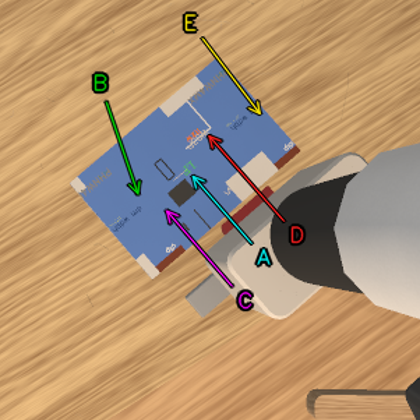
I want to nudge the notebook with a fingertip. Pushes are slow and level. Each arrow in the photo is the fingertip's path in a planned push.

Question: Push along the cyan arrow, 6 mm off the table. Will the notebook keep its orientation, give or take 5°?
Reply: Yes.
